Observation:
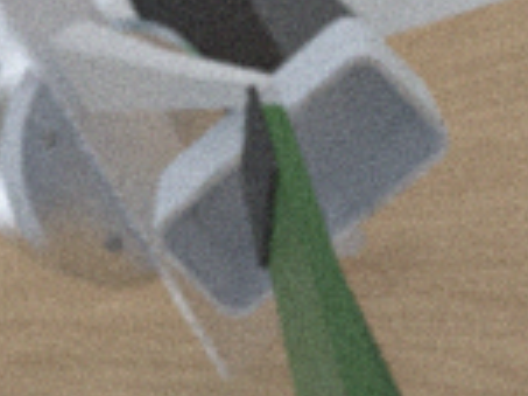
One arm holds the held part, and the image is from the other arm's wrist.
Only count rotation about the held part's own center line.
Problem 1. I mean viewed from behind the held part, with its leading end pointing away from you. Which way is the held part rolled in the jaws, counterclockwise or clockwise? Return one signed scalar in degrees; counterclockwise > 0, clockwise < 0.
-13.4
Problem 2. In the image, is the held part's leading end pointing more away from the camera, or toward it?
toward
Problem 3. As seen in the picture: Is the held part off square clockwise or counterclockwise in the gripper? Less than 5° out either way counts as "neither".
counterclockwise
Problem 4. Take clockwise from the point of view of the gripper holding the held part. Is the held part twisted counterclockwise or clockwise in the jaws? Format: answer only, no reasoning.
clockwise
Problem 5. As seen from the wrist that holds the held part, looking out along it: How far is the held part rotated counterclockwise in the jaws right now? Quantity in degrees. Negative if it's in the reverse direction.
-13.4
